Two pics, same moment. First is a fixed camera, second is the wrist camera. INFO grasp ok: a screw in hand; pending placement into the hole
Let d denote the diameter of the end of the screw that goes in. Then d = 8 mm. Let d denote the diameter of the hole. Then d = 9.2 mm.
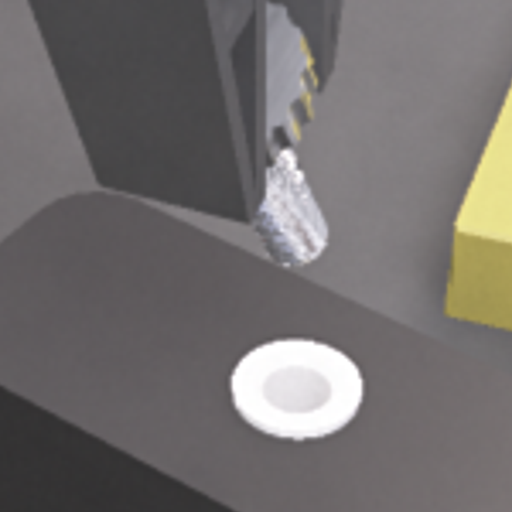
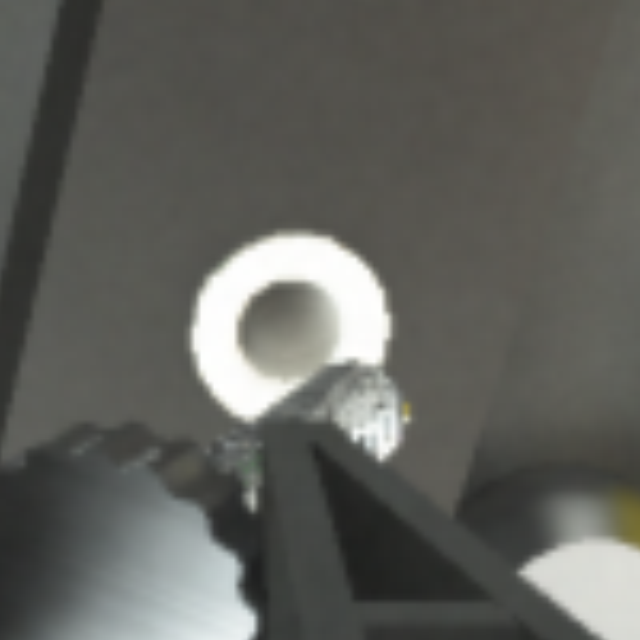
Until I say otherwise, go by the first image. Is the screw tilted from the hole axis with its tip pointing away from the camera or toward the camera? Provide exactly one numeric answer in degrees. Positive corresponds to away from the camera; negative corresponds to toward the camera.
29
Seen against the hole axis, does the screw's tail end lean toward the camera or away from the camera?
Toward
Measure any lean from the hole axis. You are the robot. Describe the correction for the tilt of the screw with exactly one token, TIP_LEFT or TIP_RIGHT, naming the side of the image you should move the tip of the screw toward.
TIP_LEFT
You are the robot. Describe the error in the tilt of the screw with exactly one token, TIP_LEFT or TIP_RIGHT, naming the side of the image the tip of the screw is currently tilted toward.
TIP_RIGHT
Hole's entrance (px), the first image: [297, 384]
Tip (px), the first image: [295, 236]
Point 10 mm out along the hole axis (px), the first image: [300, 326]
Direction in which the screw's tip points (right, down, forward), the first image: [0.26, 0.22, 0.94]
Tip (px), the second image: [355, 409]
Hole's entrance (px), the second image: [291, 333]
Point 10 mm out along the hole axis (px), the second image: [315, 369]
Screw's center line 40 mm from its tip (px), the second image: [127, 590]
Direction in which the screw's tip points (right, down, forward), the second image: [0.42, -0.32, 0.85]
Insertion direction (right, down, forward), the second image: [-0.12, -0.40, 0.91]
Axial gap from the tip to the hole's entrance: 24.0 mm
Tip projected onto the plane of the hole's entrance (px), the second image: [292, 318]
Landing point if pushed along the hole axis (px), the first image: [287, 381]
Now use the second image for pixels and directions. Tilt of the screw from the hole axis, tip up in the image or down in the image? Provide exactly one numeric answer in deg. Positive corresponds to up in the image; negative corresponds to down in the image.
-3
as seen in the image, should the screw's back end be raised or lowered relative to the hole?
it should be lowered.
